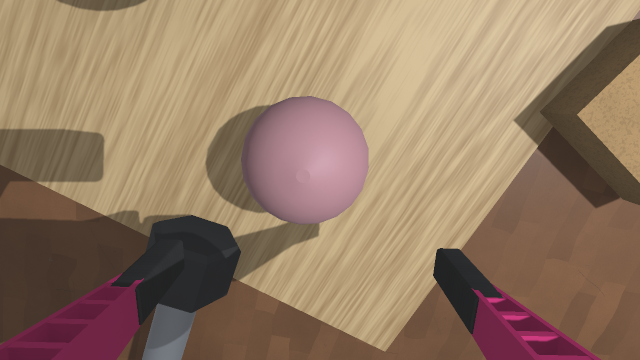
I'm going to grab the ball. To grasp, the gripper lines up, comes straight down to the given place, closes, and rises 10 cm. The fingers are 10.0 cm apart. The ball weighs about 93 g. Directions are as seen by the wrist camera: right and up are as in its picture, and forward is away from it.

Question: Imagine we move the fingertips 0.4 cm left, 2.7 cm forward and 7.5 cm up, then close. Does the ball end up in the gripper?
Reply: No

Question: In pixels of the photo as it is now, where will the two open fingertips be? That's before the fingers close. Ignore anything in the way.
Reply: (199, 86) and (407, 94)

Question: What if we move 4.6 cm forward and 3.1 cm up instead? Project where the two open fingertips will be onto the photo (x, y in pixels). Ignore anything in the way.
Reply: (220, 176) and (404, 183)

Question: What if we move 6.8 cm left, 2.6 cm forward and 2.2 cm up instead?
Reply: (65, 195) and (275, 203)

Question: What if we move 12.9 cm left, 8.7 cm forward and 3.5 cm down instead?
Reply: (44, 276) and (196, 281)

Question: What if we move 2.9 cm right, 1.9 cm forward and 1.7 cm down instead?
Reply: (264, 282) and (481, 289)

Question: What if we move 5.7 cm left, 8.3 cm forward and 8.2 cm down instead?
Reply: (149, 351) and (303, 355)

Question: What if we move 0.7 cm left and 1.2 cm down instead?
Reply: (165, 285) and (416, 292)

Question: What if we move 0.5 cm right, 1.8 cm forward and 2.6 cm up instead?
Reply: (212, 188) and (432, 195)
